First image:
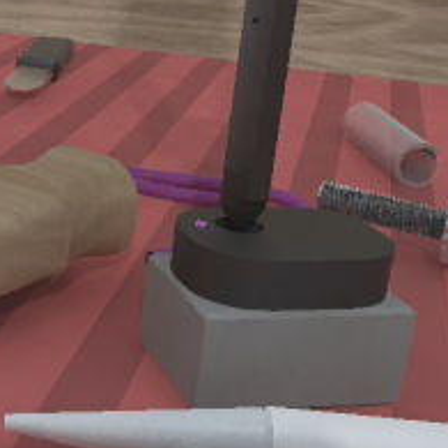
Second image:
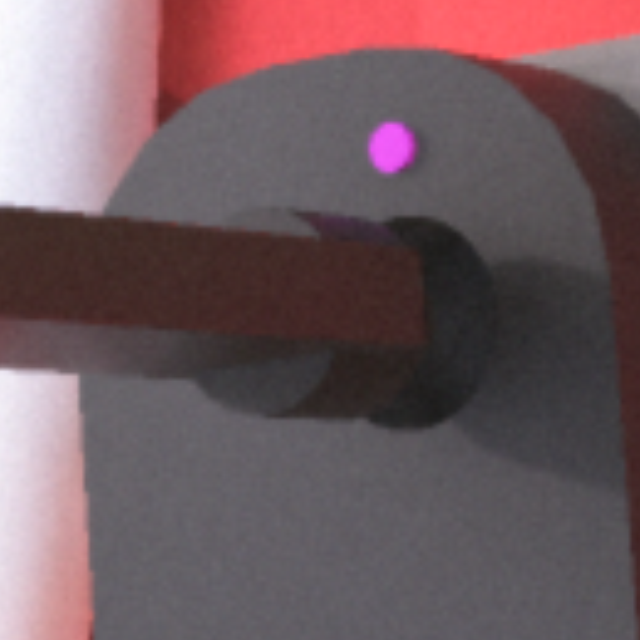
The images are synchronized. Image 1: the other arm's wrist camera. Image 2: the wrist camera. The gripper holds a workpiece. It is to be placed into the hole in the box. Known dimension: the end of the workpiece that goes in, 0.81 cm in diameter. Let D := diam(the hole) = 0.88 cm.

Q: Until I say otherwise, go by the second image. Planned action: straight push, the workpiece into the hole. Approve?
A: Yes. It's lined up and straight, so guide it straight in.
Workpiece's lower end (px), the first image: [239, 224]
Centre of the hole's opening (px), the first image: [239, 224]
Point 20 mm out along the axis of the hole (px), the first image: [254, 112]
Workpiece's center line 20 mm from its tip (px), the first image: [255, 111]
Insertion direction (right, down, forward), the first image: [-0.07, 0.95, 0.32]
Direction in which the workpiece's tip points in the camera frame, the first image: [-0.07, 0.95, 0.32]
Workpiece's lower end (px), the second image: [400, 322]
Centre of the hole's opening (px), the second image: [408, 323]
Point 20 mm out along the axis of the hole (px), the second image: [82, 296]
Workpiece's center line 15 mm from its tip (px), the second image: [162, 304]
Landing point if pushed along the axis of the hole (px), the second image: [403, 323]
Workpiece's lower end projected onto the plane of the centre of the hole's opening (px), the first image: [239, 225]
